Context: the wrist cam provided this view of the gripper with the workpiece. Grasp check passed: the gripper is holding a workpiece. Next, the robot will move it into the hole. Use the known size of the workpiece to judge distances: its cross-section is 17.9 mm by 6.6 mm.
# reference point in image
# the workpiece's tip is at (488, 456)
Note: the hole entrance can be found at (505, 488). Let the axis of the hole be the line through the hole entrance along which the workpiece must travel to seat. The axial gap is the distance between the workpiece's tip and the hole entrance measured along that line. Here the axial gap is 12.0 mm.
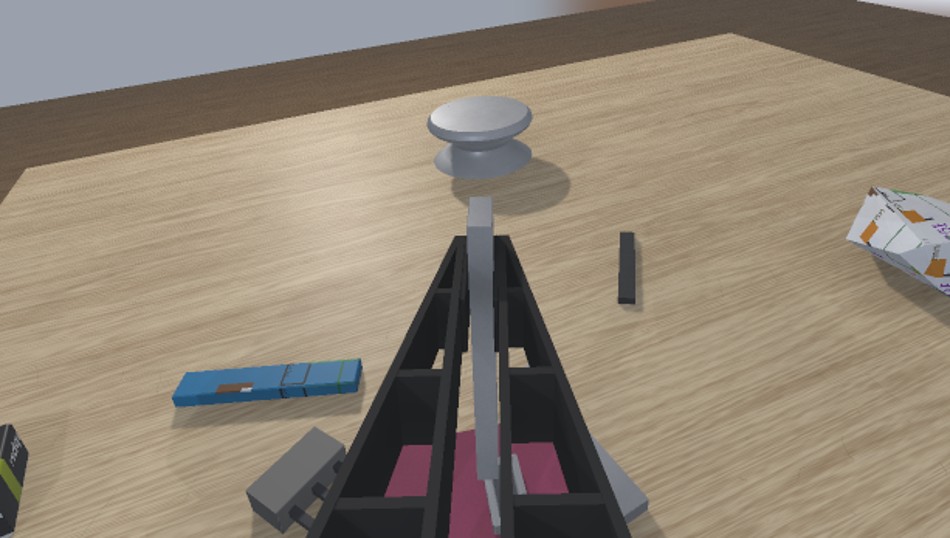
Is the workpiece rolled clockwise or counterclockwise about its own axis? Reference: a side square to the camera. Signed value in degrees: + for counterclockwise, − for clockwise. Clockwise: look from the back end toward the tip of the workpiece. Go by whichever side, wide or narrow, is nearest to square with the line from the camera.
-2.2
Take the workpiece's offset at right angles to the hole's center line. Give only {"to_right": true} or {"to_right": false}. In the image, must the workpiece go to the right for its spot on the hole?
{"to_right": true}
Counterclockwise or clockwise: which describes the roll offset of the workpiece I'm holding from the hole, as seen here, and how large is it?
Clockwise, 10.6°.
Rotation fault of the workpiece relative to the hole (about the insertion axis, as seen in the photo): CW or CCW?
CW
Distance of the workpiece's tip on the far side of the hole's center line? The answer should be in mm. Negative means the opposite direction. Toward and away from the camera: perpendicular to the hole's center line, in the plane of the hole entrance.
+3.3
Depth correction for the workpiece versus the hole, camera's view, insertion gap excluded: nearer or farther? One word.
nearer
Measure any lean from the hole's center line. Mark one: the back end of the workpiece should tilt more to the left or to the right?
left
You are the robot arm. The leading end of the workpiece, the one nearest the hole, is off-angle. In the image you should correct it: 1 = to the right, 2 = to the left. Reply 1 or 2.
1
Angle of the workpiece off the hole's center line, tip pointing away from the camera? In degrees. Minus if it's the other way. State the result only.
-3.5
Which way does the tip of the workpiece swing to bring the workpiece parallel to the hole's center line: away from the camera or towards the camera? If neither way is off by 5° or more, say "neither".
neither
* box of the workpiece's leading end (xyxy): [477, 434, 498, 480]
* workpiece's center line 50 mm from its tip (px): (484, 329)
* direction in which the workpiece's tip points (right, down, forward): [0.02, 0.92, 0.38]
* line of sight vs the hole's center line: 35.8°
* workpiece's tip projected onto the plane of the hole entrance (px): (490, 480)
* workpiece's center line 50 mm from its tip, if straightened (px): (475, 337)
